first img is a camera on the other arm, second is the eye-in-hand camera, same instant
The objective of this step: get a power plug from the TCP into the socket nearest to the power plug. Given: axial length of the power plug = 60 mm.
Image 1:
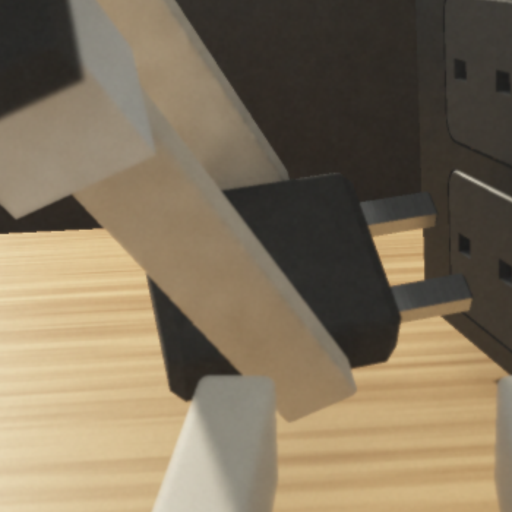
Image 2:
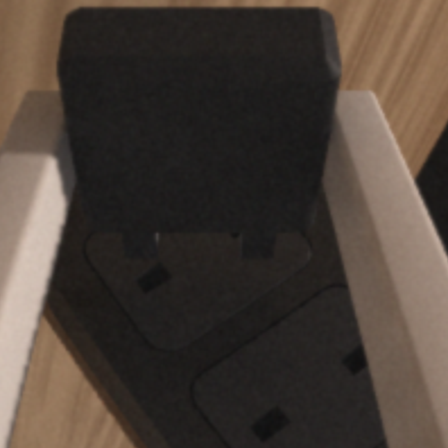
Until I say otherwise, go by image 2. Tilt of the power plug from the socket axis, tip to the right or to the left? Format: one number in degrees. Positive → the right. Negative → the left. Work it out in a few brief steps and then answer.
Tip at [199, 251]
50 mm back along its center line: [199, 78]
If it were straight, that would be at [201, 94]
The difference has a component of 2.9 px to the left
At about 6.81 px/mm, that's 2.9 / 6.81 = 0.4 mm
Its back end leans asin(0.4 / 50) = 0° that way
=> 0
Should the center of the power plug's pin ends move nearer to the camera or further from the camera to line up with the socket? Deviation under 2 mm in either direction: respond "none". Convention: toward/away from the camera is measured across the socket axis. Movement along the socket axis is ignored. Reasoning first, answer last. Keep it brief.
Image 2: tip at [199, 251], socket at [197, 250]
Image 1: tip at [450, 248], socket at [484, 258]
Let g be the gap along the axis, d the offset away from image 2's camera, and s the offset to the right in image 2
s ≈ 0.3 mm
In image 2 it looks -0.2 mm out along the axis: 0.46 g + 0.89 d = -0.2
In image 1 it looks 6.6 mm out along the axis: 0.93 g + 0.3 d + 0.22 s = 6.6
Solving: g = 8.5 mm, d = -4.6 mm
=> Further
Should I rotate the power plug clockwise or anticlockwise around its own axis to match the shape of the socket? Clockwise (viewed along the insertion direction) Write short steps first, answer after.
Across its tip, its midline runs from [125, 251] to [272, 251]
Matched to the socket, that would run from [137, 288] to [256, 216]
So it's rolled about 36° clockwise
=> Anticlockwise
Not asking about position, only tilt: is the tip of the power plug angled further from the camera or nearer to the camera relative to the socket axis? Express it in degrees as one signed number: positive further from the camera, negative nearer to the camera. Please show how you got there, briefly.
Tip at [199, 251]
50 mm back along its center line: [199, 78]
If it were straight, that would be at [201, 94]
The difference has a component of 16.3 px further from the camera
At about 5.32 px/mm, that's 16.3 / 5.32 = 3.1 mm
Its back end leans asin(3.1 / 50) = 4° that way, so its tip points nearer to the camera
=> -4
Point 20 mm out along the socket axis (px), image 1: [393, 271]
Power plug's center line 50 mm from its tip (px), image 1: [205, 291]
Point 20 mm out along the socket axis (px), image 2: [198, 201]
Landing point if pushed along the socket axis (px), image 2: [198, 270]
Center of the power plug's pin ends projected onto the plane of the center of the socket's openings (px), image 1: [488, 243]
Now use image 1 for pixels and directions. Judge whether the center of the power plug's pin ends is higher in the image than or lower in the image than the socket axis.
Higher
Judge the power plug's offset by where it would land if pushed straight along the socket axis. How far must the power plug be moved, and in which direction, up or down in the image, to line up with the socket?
3.0 mm down
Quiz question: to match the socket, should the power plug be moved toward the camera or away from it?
Away from it
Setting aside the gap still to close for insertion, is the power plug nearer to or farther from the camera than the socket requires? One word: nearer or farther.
nearer
